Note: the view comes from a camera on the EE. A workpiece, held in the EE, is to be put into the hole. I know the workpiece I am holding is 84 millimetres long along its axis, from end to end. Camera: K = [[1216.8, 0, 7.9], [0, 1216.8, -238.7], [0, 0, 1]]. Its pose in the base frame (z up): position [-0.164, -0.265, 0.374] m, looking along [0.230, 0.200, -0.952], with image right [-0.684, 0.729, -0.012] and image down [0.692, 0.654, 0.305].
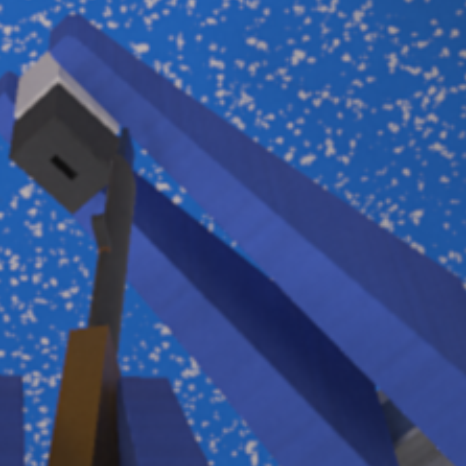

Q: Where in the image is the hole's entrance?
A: (63,167)
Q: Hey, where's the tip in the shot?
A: (127,140)
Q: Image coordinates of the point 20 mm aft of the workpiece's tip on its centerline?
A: (115,236)
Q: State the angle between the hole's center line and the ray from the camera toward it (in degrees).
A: 32
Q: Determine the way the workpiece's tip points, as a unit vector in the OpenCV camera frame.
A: [0.16, -0.25, 0.95]
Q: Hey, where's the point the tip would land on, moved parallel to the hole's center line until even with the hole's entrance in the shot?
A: (127,139)
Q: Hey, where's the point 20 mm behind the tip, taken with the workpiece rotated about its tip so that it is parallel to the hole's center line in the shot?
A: (131,233)
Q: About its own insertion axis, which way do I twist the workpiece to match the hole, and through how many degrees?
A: Counterclockwise, through 32 degrees.
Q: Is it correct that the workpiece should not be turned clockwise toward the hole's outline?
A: Yes
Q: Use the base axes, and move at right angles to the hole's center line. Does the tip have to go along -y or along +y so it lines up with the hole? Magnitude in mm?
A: 2.9 mm -y
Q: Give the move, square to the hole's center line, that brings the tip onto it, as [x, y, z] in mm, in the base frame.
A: [8.9, -2.9, -0.2]
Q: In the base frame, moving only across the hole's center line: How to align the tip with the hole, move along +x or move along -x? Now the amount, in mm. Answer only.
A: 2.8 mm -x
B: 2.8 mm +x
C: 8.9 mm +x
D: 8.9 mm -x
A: C
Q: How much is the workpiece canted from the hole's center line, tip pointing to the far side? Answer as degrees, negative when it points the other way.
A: -1
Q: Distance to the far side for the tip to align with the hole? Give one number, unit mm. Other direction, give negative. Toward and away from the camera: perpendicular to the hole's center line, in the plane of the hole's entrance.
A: 4.5
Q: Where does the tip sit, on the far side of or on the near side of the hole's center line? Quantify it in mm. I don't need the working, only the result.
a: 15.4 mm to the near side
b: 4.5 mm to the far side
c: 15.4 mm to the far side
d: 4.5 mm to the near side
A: d
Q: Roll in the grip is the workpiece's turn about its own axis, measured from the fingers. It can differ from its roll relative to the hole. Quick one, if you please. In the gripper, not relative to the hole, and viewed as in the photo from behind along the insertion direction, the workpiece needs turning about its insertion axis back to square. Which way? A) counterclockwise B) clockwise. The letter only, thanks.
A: B
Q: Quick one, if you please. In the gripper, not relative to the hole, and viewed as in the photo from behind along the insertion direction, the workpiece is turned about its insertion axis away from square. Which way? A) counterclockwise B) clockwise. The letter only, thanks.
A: A
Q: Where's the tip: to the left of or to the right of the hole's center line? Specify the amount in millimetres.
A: 8.3 mm right
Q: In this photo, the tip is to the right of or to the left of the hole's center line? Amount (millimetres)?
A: 8.3 mm right
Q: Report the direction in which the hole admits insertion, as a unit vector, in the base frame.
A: [0.01, 0.10, -1.00]
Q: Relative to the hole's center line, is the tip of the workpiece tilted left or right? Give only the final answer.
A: Right
